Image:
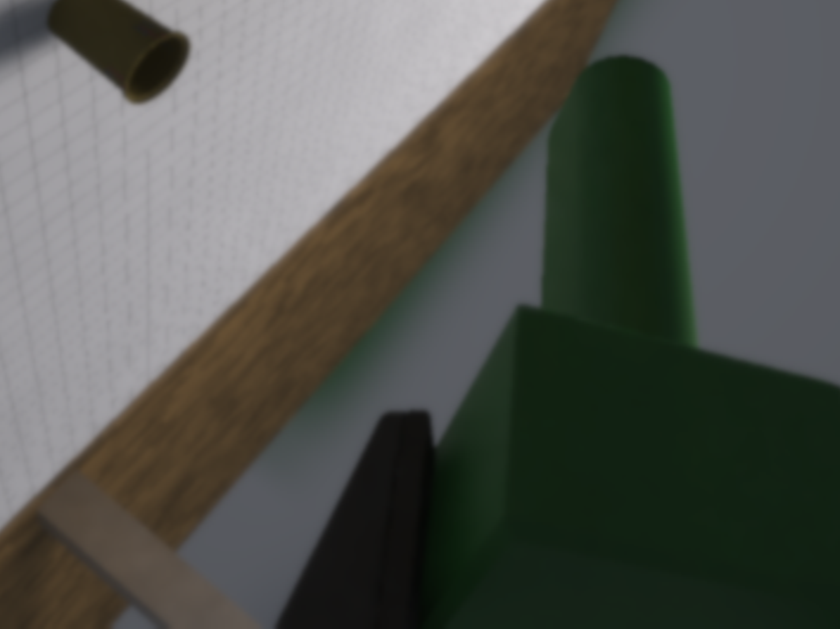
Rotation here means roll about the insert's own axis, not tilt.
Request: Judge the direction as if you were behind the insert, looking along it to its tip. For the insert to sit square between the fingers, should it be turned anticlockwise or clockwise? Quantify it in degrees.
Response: 19.4 deg anticlockwise
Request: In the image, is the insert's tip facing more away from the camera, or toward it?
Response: away
